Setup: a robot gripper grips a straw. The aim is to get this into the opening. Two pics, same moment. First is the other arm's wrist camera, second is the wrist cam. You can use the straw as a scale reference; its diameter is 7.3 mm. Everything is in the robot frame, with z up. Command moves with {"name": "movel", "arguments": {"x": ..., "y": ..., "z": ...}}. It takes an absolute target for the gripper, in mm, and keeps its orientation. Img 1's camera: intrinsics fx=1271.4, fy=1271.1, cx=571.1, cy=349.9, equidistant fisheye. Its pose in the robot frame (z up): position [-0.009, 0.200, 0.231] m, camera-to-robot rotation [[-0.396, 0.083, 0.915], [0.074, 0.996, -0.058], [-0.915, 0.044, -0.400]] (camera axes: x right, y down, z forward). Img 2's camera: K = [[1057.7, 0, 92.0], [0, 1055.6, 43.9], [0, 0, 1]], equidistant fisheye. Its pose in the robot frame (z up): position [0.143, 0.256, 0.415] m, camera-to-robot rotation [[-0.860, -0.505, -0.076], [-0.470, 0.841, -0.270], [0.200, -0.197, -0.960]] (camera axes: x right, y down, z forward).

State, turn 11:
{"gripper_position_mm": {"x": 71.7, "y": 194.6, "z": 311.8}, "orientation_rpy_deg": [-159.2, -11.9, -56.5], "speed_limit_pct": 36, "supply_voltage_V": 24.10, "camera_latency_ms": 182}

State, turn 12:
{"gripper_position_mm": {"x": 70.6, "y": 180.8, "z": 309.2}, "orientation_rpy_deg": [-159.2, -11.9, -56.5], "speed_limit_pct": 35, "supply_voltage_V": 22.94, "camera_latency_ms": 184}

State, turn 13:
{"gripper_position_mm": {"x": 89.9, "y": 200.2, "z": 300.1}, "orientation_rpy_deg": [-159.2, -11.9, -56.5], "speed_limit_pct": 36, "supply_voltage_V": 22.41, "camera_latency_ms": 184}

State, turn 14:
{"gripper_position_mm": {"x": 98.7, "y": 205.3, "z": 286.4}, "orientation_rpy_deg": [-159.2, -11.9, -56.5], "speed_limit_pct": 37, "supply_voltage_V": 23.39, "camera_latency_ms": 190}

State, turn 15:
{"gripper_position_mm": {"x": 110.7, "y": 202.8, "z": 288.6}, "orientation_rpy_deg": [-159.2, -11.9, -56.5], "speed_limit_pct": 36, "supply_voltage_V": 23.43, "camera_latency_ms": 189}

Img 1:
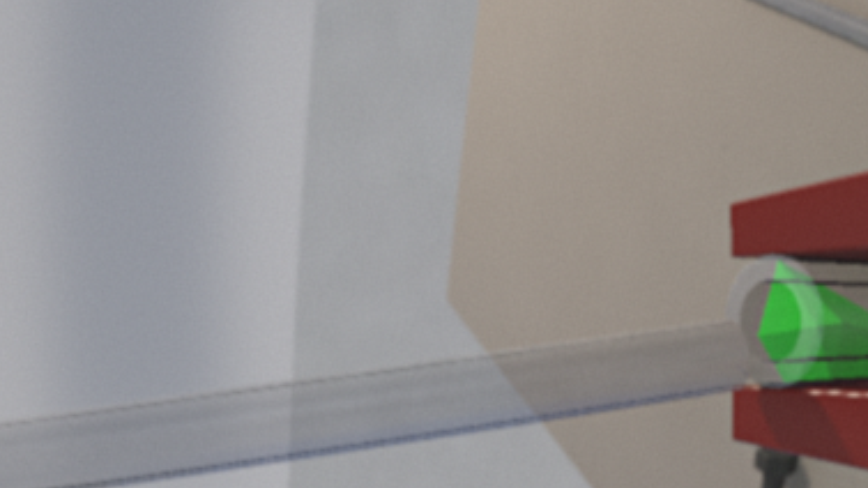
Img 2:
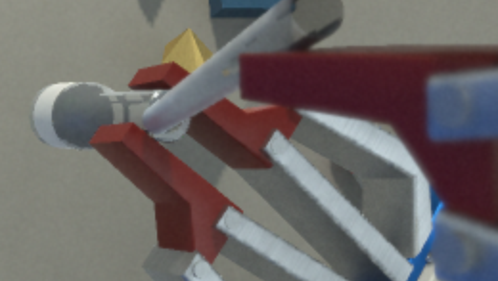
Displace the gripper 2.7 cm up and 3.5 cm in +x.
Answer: {"name": "movel", "arguments": {"x": 145.7, "y": 202.8, "z": 315.6}}
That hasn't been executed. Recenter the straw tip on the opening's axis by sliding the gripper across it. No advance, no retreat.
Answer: {"name": "movel", "arguments": {"x": 107.4, "y": 199.8, "z": 287.7}}
